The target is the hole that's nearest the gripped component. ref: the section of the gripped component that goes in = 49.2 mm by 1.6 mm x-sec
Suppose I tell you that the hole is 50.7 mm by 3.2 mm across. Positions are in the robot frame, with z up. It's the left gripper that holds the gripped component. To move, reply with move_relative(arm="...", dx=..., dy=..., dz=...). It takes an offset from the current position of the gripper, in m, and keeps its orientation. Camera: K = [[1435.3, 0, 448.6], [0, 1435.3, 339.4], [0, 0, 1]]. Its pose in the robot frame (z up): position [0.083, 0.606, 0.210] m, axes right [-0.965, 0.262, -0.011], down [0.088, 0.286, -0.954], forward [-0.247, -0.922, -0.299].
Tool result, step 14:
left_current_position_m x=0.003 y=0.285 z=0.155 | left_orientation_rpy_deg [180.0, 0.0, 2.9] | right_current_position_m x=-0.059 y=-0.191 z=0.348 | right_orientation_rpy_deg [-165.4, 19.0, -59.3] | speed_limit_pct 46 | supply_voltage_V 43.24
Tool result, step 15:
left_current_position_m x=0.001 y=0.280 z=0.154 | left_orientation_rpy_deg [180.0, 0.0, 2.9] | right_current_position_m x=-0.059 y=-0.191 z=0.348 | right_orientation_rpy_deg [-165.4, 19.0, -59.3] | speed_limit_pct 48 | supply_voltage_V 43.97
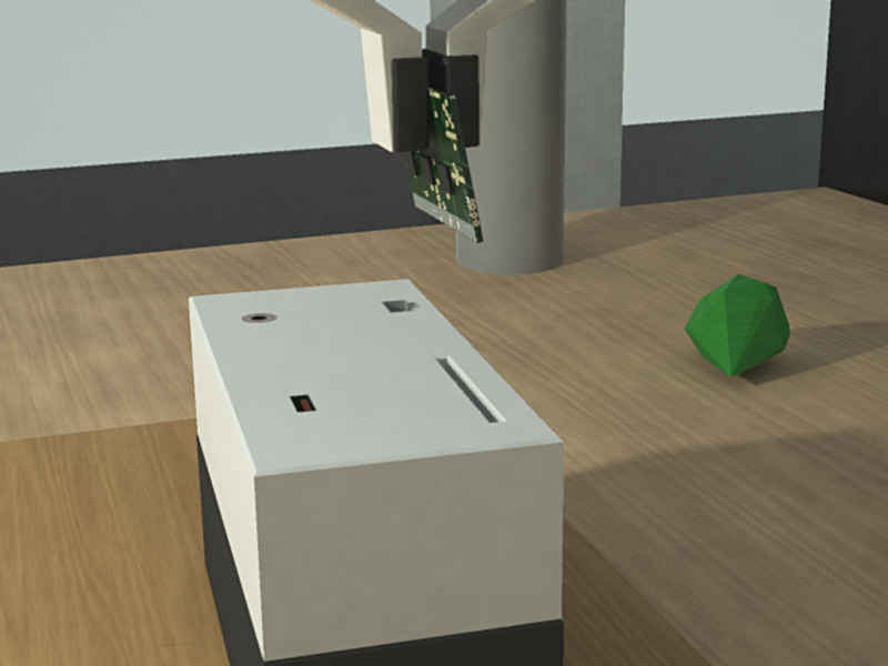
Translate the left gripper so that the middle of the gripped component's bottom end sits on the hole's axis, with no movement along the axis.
move_relative(arm="left", dx=-0.005, dy=0.000, dz=0.000)
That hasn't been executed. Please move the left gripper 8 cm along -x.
move_relative(arm="left", dx=-0.080, dy=0.000, dz=0.000)
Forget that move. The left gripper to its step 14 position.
move_relative(arm="left", dx=0.002, dy=0.005, dz=0.001)
